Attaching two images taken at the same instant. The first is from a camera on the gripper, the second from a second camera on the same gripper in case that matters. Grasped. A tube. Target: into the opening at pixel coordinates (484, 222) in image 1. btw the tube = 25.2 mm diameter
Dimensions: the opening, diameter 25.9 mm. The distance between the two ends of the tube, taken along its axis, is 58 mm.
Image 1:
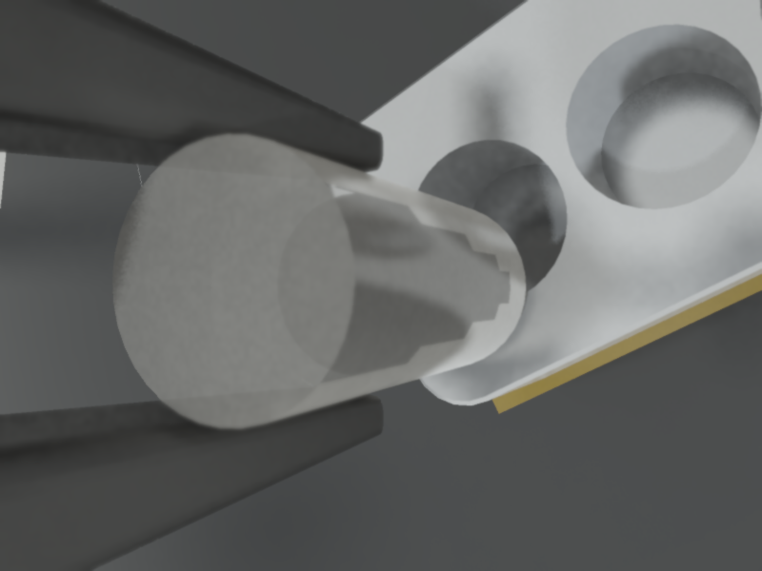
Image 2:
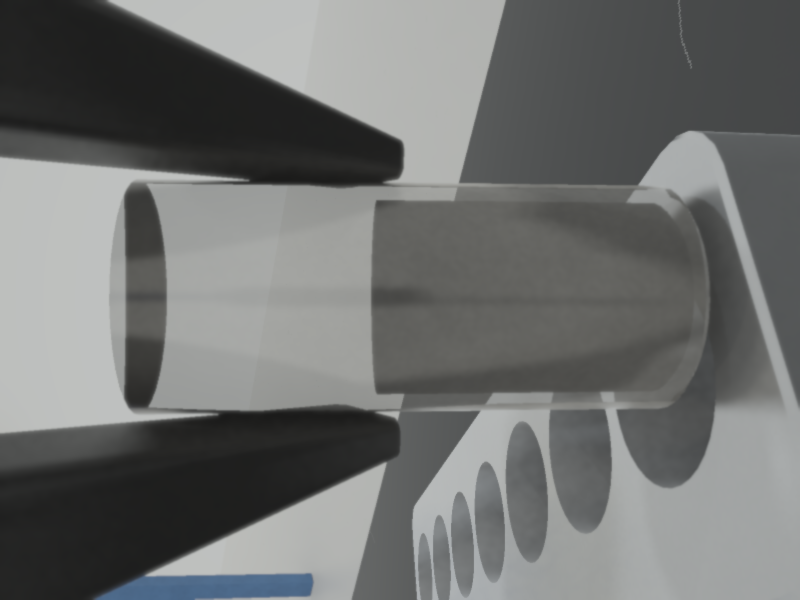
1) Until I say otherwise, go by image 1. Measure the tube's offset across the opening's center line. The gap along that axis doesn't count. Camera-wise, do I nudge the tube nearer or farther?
nearer
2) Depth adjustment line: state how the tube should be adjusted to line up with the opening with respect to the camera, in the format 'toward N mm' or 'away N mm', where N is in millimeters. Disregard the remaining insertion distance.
toward 4.0 mm
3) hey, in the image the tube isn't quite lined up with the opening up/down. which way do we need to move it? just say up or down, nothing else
up
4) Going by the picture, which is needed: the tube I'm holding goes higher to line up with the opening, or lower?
higher
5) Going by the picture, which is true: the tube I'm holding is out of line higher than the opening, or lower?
lower
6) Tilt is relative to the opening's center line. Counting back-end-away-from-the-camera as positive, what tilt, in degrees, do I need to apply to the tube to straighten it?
3 degrees
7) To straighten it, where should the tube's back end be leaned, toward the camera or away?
It should be leaned away from the camera.
